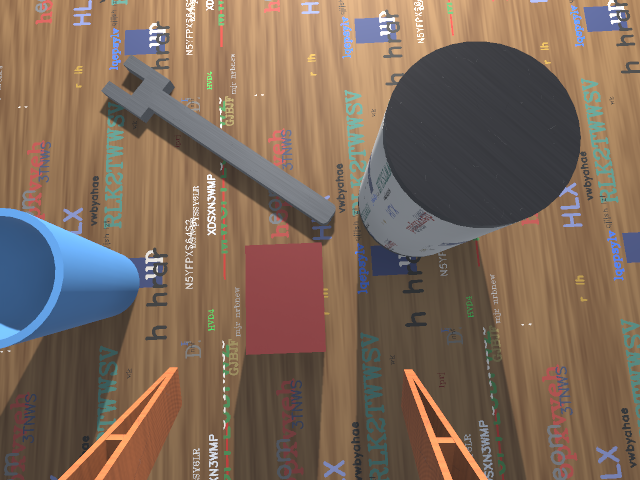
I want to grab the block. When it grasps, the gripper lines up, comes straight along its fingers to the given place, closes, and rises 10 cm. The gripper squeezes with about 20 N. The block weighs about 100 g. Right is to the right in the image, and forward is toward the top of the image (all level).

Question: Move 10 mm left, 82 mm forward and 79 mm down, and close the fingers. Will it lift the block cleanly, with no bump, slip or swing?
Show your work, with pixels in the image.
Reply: Open fingertips: (222, 201) and (350, 201)
Their height above the table: 39 mm
Way in: clear.
Between the pads: nothing. They close 10 mm to the side of it.
Answer: No
